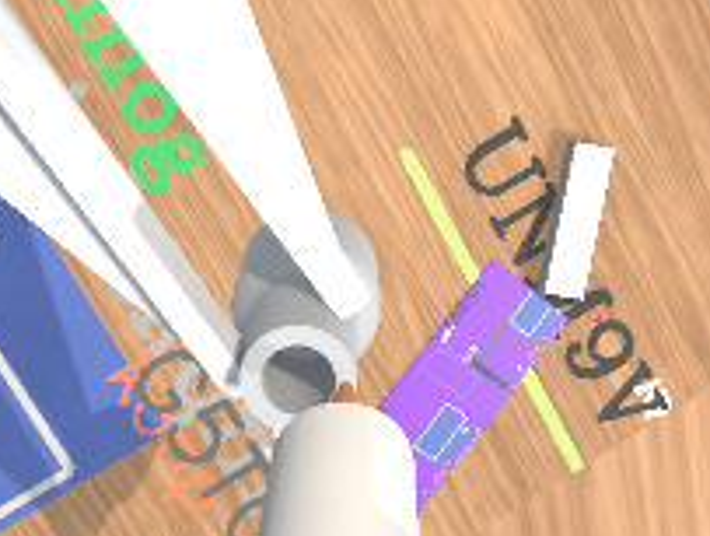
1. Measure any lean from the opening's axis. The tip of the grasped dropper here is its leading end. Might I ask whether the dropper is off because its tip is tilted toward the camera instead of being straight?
Yes
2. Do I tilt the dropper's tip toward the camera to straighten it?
No.
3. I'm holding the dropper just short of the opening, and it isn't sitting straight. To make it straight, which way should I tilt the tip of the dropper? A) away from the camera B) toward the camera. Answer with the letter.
A
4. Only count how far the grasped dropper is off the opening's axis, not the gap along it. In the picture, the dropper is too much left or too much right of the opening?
Too much right
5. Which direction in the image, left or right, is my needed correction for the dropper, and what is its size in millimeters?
Left, 6.6 mm
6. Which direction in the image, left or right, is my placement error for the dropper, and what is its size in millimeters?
Right, 6.6 mm
